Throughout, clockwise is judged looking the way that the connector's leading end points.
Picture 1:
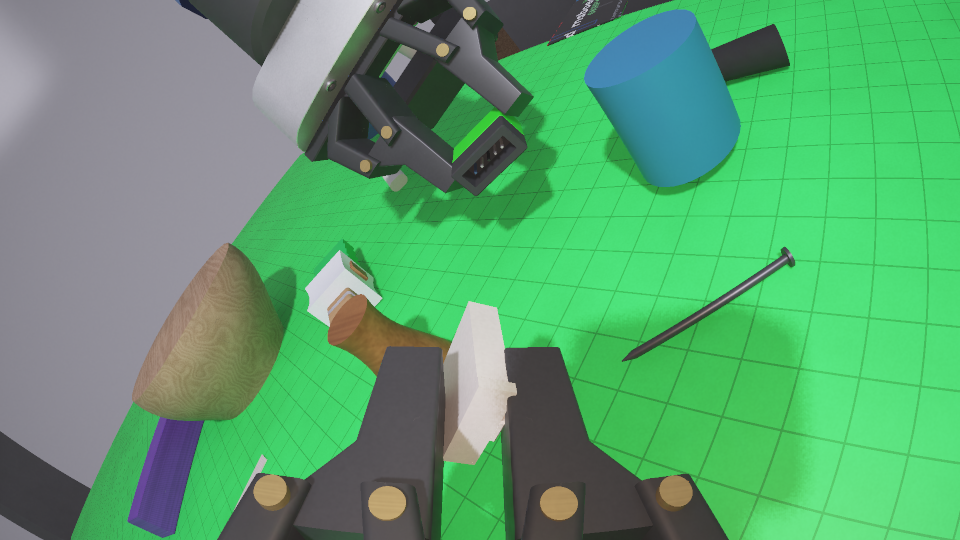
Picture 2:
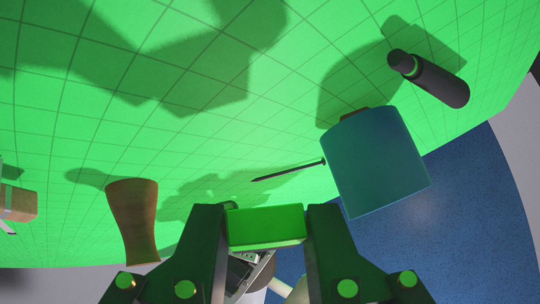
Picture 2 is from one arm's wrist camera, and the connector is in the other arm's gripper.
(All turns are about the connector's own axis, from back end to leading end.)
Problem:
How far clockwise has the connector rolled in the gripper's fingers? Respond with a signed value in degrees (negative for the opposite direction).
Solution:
18.7
